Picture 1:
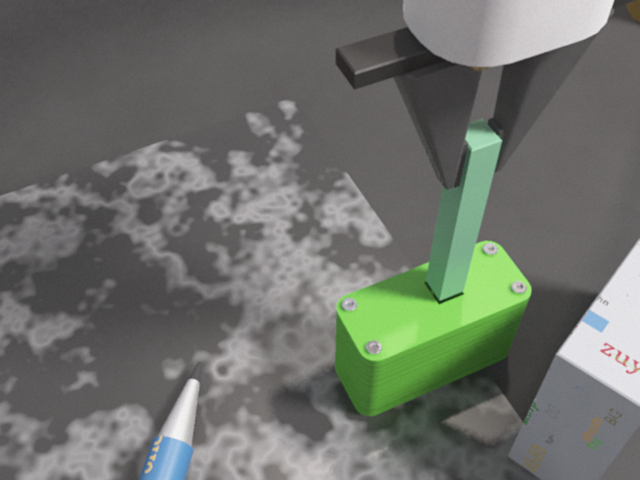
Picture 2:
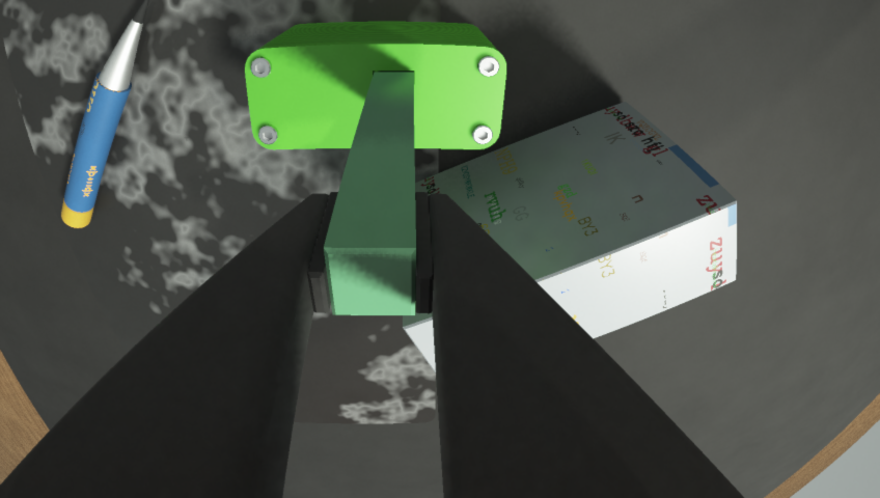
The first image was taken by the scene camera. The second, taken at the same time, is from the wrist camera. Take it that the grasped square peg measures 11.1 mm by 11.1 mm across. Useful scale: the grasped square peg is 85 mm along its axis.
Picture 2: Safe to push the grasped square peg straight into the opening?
Yes. It's lined up and straight, so guide it straight in.

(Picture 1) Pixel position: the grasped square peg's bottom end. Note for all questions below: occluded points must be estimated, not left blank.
(444, 285)

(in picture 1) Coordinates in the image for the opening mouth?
(444, 288)

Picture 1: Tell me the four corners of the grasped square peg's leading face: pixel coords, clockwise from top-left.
(427, 280), (448, 272), (461, 291), (439, 299)

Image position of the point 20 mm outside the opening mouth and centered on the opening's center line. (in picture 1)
(450, 258)

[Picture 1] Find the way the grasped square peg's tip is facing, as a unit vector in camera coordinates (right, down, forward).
[0.00, 0.61, 0.79]

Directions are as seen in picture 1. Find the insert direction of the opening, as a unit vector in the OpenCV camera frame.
[0.00, 0.61, 0.79]

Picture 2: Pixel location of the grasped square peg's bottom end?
(393, 90)

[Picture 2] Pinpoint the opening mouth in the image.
(393, 90)

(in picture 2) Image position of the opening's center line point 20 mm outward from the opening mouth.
(390, 112)

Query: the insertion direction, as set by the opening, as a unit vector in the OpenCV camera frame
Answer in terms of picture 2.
[-0.06, -0.59, 0.81]

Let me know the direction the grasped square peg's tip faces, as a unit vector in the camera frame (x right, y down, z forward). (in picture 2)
[-0.05, -0.59, 0.81]

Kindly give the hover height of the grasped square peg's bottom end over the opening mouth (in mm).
1 mm

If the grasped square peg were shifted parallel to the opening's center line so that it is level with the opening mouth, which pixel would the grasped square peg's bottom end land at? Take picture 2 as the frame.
(394, 89)

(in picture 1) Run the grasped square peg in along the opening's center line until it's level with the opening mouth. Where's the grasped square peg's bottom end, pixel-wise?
(444, 287)
